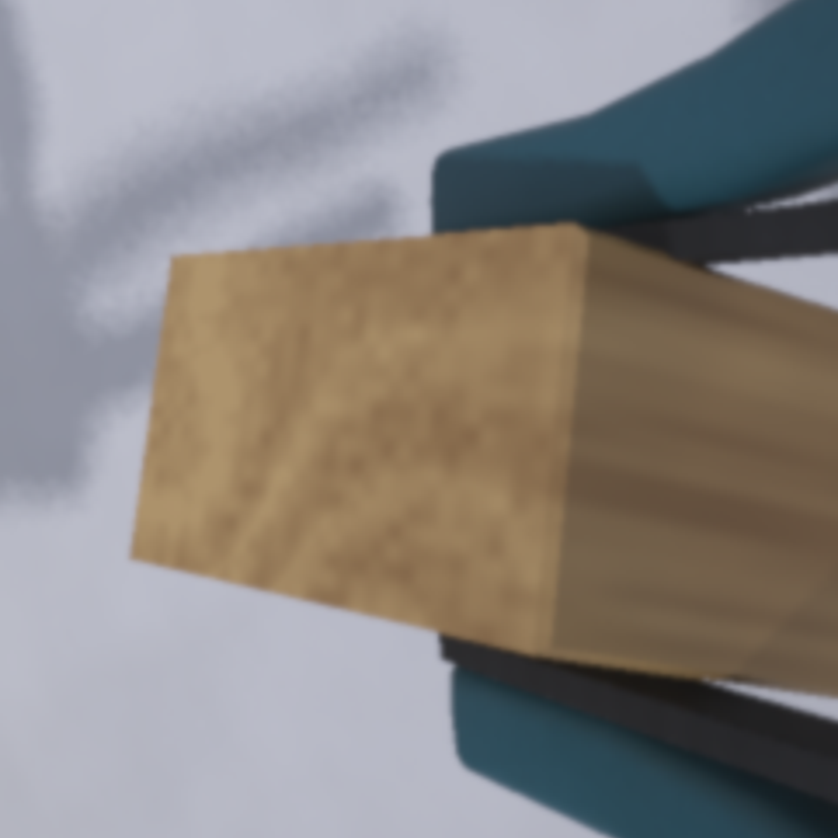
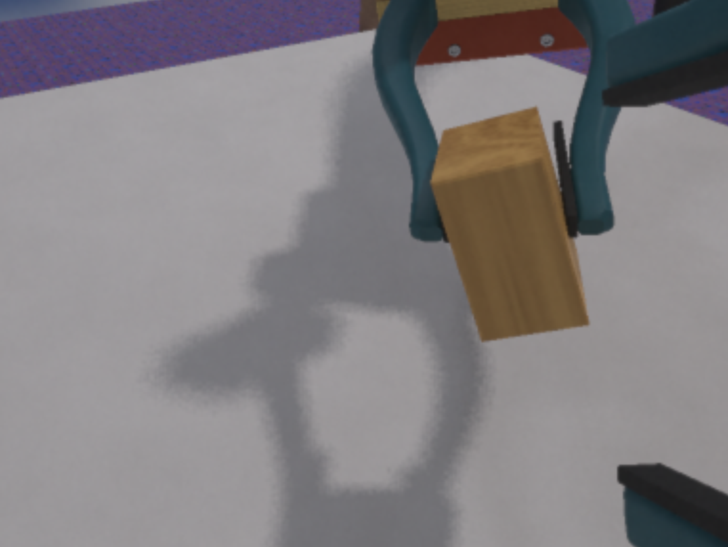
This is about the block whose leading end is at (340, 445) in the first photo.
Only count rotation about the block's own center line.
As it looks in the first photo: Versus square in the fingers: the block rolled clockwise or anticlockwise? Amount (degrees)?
Clockwise, 11 deg

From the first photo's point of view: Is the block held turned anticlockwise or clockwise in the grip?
Clockwise

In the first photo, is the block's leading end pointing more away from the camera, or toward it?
Away

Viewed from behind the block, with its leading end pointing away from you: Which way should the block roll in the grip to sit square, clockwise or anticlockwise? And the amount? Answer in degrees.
Anticlockwise, 11 deg
